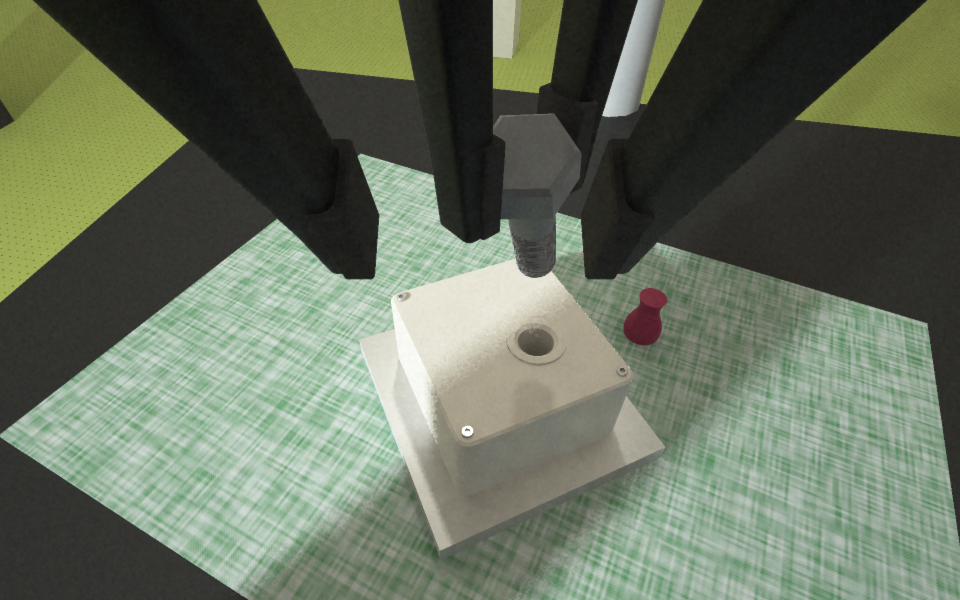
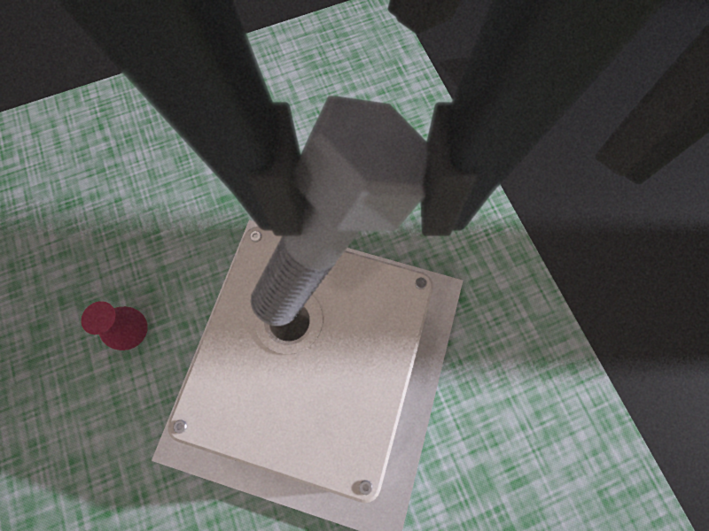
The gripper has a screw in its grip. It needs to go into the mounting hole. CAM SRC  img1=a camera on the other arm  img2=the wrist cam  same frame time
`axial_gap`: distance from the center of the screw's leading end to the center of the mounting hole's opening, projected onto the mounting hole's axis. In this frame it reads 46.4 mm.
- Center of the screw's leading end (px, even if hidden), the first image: [535, 259]
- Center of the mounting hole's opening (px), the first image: [536, 339]
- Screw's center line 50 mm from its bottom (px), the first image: [529, 198]
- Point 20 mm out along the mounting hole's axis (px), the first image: [540, 309]
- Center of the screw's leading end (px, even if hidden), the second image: [274, 303]
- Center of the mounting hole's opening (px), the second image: [288, 320]
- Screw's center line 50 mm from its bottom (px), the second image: [332, 212]
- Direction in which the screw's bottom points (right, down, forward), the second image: [-0.41, 0.51, 0.76]
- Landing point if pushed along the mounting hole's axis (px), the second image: [293, 330]
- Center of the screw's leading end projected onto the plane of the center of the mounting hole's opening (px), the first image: [526, 336]
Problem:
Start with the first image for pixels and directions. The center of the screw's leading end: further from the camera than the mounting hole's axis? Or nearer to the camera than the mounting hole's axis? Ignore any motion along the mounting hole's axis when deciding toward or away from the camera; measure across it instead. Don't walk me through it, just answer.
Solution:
Further
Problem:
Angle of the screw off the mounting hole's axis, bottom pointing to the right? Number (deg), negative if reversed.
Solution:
4
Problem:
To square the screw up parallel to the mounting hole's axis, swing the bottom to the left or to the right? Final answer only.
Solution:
Left
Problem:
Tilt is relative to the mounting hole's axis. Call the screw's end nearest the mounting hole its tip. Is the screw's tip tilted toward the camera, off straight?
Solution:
No.
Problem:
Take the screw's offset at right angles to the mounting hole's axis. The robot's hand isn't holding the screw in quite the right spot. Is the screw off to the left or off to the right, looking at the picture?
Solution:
It's off to the left.
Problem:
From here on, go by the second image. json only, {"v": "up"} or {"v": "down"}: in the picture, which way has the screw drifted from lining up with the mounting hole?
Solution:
{"v": "down"}
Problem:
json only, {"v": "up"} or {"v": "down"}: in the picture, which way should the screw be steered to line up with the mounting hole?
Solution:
{"v": "up"}
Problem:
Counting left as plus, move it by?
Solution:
2.2 mm
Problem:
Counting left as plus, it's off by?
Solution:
-2.2 mm
